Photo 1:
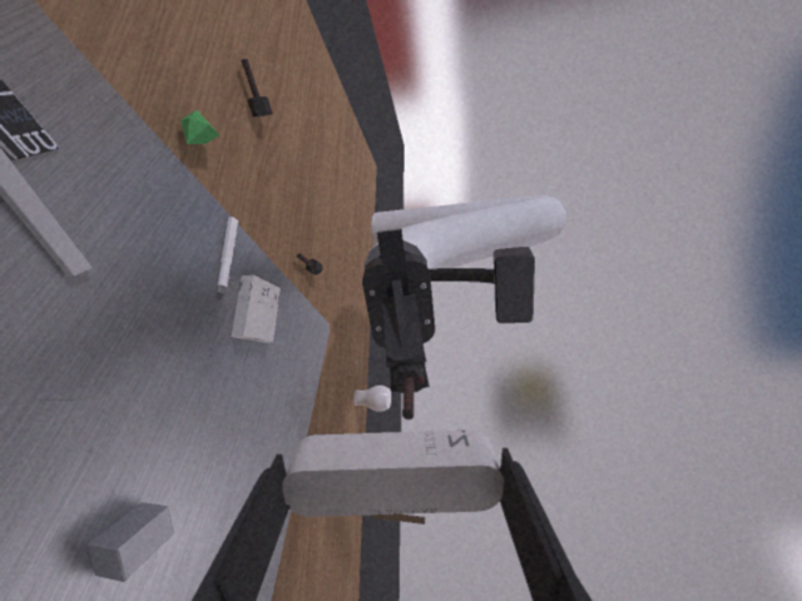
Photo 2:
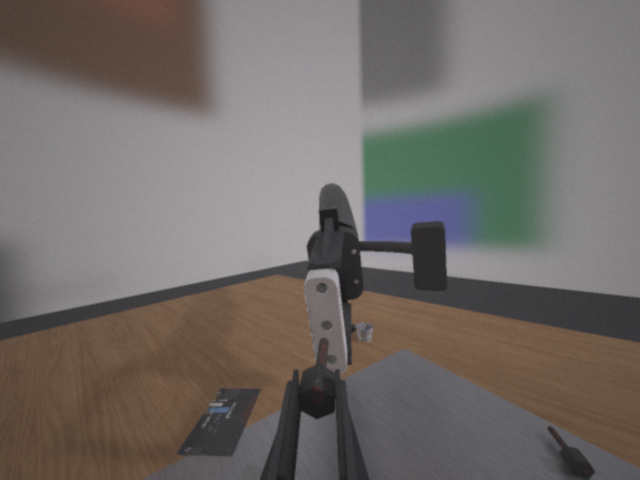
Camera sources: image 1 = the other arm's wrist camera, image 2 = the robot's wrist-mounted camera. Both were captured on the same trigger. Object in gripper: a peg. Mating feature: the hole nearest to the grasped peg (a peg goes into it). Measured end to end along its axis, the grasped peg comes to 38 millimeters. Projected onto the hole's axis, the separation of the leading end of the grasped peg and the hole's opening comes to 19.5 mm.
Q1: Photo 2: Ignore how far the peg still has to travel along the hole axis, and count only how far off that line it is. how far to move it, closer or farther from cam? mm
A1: farther, 3.7 mm
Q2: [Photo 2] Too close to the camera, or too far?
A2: Too close.
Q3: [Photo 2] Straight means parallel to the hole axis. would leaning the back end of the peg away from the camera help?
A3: yes
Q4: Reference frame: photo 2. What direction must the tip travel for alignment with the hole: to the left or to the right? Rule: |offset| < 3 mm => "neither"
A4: neither
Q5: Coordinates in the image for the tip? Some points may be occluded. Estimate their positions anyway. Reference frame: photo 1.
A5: [408, 415]
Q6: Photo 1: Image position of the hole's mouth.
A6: [400, 451]
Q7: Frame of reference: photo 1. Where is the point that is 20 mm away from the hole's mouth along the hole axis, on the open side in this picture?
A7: [400, 415]
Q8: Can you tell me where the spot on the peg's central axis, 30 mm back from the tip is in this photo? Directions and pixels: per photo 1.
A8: [408, 377]
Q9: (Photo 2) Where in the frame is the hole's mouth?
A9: [326, 325]
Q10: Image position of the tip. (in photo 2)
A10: [324, 341]
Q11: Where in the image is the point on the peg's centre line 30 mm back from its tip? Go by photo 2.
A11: [318, 386]
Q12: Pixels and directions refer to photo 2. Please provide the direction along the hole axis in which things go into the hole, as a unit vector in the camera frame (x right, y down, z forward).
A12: [0.11, -0.27, 0.96]
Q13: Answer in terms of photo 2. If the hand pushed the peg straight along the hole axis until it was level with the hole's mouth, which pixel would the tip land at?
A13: [326, 320]
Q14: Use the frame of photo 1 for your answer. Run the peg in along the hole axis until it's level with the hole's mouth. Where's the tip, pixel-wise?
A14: [410, 450]
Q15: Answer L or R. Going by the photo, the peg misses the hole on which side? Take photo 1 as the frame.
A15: R
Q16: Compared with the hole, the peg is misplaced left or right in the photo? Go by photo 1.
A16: Right
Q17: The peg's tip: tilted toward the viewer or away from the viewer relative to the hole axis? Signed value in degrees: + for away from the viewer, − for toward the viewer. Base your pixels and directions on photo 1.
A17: 0
